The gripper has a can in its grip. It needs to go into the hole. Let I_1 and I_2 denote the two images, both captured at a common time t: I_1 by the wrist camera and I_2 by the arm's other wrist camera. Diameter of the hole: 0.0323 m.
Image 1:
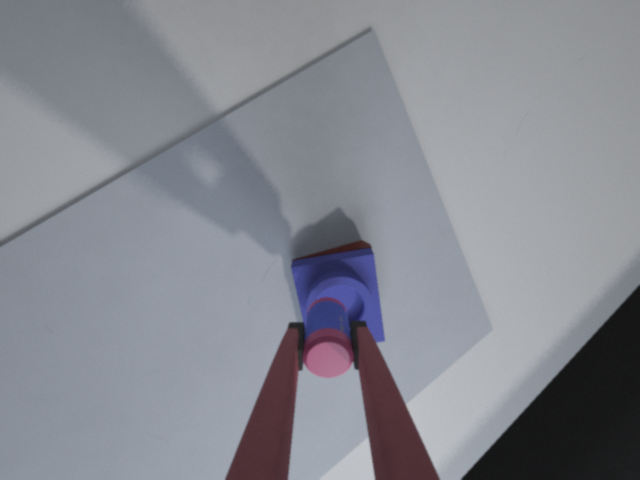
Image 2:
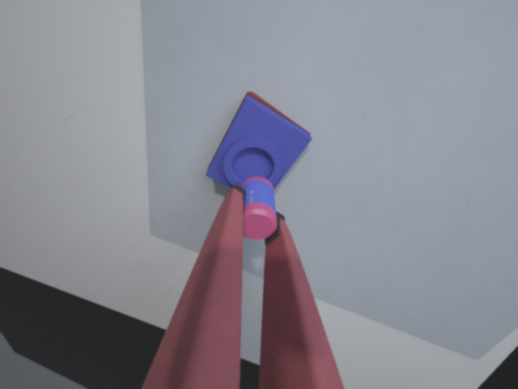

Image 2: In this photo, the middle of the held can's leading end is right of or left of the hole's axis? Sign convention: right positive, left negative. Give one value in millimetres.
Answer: 4
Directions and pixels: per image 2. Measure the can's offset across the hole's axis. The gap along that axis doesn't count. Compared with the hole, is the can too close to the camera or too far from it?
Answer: Too far
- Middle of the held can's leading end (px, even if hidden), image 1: [326, 313]
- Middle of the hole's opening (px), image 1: [340, 307]
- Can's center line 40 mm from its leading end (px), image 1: [328, 359]
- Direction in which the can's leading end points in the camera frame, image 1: [0.00, -0.28, 0.96]
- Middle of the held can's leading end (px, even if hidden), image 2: [257, 189]
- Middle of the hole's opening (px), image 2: [252, 167]
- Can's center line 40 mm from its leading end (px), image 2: [256, 226]
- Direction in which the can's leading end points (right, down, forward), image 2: [0.00, -0.55, 0.83]
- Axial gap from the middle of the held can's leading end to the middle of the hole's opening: 16 mm
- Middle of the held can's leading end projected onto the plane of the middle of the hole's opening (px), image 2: [257, 179]
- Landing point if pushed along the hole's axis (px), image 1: [326, 300]
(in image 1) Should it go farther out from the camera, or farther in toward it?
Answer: Farther out from the camera, 6 mm.
